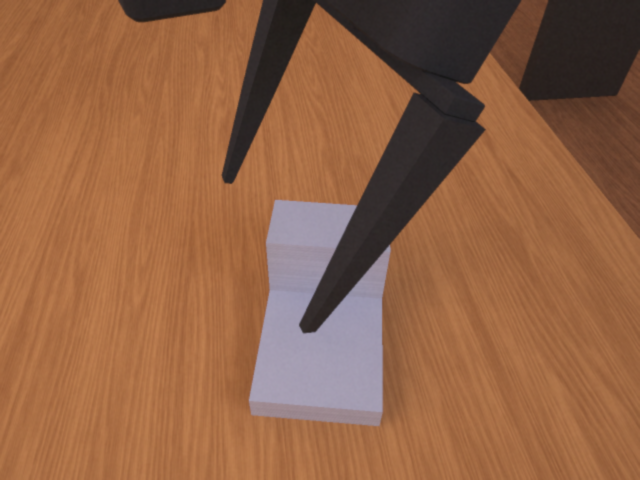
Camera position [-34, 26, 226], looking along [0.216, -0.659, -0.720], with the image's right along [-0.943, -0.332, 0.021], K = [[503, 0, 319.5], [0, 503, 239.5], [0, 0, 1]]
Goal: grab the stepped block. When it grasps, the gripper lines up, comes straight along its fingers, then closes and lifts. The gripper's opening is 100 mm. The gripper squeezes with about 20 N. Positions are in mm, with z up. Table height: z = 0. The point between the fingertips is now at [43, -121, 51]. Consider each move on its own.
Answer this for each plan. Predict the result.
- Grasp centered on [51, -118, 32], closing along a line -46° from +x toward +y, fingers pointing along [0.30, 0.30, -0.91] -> It slips out as the fingers close.
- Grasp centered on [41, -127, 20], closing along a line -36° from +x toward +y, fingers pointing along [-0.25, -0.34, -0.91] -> It slips out as the fingers close.
